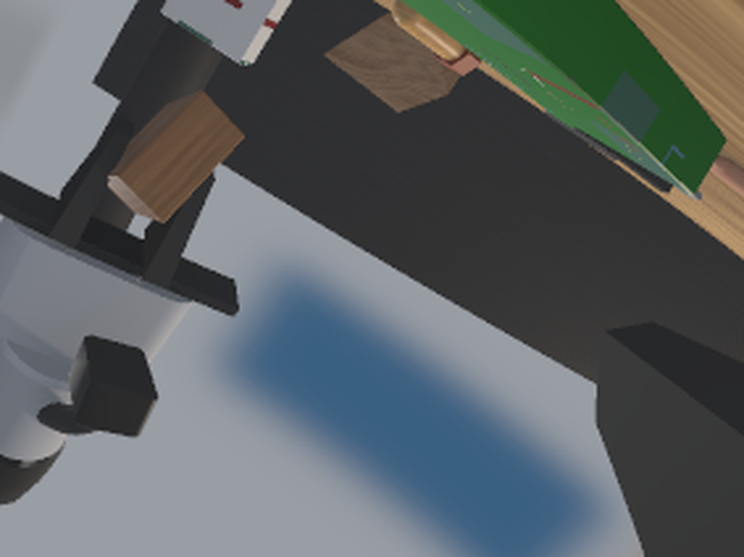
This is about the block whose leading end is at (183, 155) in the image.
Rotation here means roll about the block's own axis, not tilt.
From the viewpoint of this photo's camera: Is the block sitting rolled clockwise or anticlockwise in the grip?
clockwise
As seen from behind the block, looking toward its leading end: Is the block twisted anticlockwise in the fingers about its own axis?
yes
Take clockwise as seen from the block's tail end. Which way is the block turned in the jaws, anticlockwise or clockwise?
anticlockwise
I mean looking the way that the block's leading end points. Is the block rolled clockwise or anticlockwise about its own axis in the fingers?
anticlockwise
